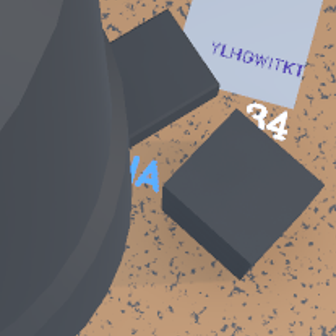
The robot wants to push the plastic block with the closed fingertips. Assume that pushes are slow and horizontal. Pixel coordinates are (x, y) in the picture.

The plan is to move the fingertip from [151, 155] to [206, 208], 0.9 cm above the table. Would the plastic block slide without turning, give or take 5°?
No.
